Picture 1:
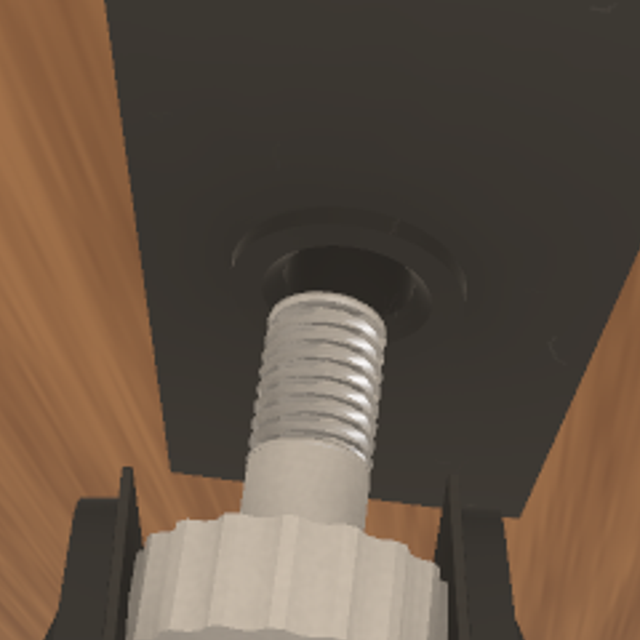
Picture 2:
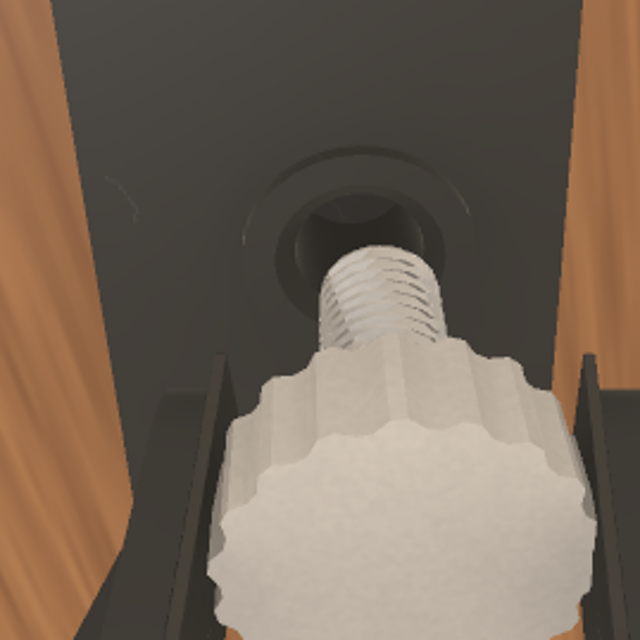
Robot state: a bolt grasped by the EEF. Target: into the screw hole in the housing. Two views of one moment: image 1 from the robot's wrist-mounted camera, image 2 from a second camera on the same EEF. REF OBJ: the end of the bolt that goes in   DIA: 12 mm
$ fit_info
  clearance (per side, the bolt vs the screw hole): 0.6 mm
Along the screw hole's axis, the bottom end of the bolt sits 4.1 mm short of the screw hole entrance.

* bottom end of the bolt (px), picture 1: (327, 323)
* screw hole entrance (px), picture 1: (346, 298)
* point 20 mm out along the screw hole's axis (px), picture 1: (322, 476)
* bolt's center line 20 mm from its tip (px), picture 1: (304, 507)
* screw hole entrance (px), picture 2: (361, 260)
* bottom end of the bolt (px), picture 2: (378, 293)
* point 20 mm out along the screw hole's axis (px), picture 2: (374, 380)
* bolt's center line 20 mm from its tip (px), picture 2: (392, 422)
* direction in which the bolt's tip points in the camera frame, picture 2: [-0.10, -0.53, 0.84]
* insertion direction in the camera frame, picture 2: [-0.11, -0.53, 0.84]
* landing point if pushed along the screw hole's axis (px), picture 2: (375, 271)
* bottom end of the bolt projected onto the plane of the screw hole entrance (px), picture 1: (332, 288)
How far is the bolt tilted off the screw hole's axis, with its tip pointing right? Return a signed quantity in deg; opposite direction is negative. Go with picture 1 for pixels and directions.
-1
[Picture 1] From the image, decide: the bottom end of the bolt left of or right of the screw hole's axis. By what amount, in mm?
1.5 mm left
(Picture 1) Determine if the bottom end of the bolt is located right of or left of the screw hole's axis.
left
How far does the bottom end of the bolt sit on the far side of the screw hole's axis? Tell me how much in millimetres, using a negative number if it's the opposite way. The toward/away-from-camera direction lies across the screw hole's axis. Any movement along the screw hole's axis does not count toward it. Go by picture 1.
-1.4
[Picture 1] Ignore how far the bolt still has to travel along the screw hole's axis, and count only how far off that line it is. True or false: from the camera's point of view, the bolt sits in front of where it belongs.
True
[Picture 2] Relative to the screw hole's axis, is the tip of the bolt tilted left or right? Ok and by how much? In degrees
1° right
